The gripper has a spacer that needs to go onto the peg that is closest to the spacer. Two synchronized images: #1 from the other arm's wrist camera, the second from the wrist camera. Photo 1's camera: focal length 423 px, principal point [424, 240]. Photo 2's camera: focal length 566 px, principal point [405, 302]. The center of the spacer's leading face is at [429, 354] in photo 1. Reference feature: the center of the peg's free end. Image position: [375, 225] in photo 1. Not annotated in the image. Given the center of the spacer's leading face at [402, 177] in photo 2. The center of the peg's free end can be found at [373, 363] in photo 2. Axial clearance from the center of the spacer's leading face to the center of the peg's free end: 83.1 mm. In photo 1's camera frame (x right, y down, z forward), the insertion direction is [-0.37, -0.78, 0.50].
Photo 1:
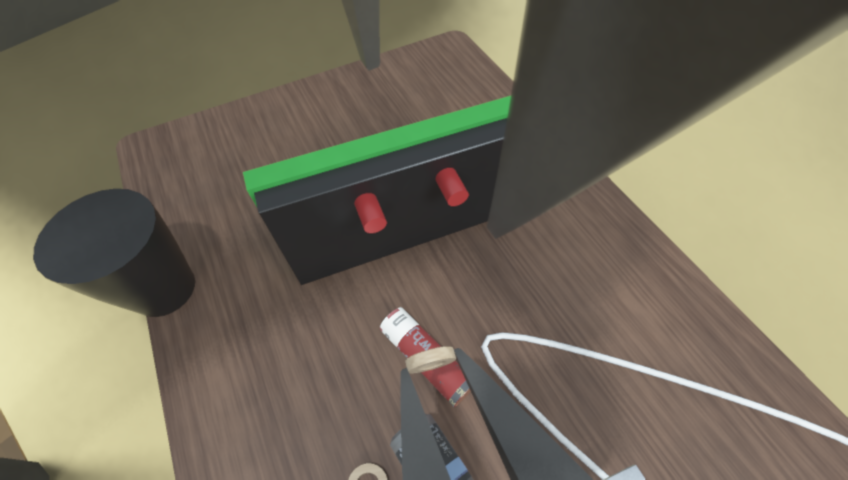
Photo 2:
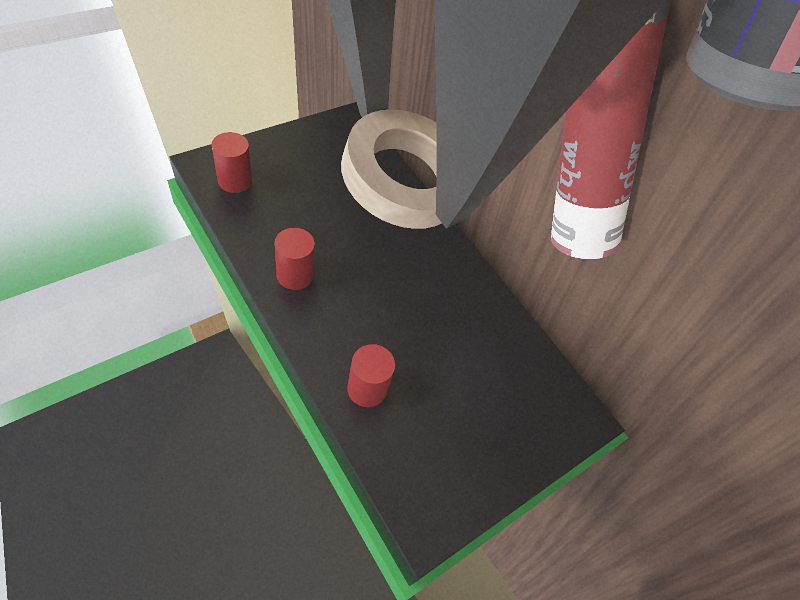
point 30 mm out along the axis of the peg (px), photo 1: [392, 267]
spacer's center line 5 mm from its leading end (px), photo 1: [431, 364]
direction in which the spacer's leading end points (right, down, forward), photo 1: [-0.26, -0.87, 0.41]
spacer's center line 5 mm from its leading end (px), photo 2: [411, 159]
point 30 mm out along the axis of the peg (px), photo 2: [385, 314]
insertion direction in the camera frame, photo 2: [-0.16, 0.53, 0.84]
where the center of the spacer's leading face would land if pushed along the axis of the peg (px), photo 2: [362, 368]
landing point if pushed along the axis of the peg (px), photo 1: [375, 221]
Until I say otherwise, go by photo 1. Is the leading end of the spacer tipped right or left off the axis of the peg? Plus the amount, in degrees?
7° right
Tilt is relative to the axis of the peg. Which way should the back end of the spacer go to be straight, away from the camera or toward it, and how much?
Toward the camera, 6 degrees.
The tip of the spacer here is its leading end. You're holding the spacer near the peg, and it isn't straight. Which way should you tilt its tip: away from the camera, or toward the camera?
away
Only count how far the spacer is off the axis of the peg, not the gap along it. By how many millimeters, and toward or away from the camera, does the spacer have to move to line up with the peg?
3.9 mm away from the camera.
